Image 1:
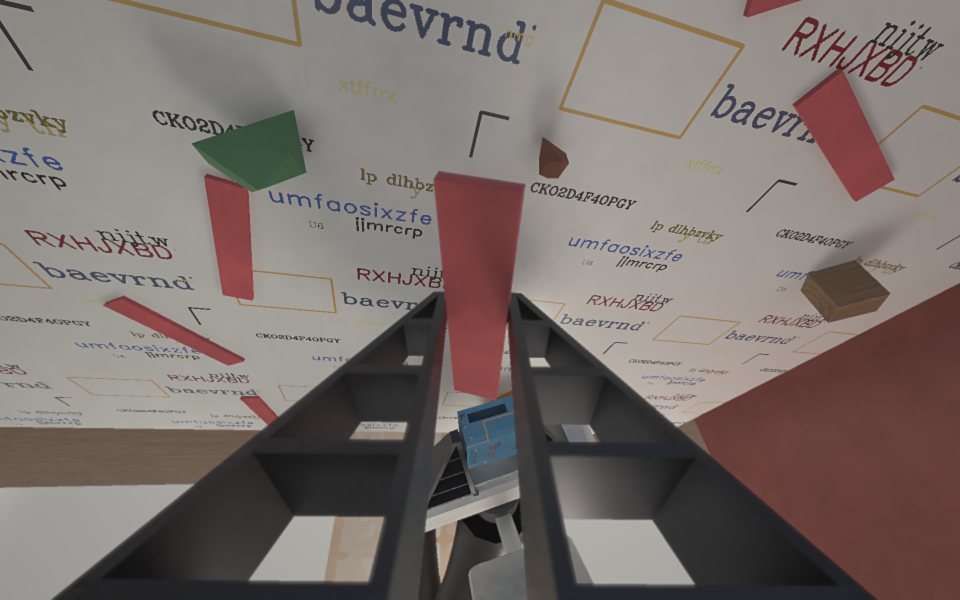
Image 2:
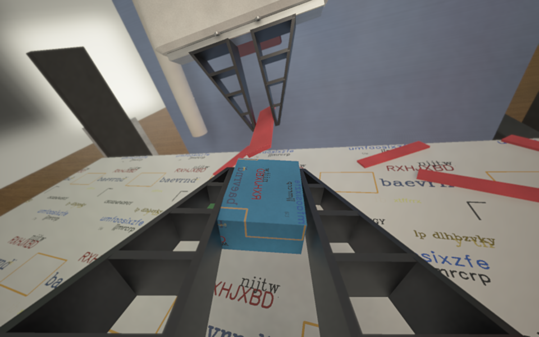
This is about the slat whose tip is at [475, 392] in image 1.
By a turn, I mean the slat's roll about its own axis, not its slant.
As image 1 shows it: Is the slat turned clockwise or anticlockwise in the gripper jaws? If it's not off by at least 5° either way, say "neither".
clockwise

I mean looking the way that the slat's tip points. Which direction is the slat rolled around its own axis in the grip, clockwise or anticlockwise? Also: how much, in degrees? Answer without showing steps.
14° clockwise
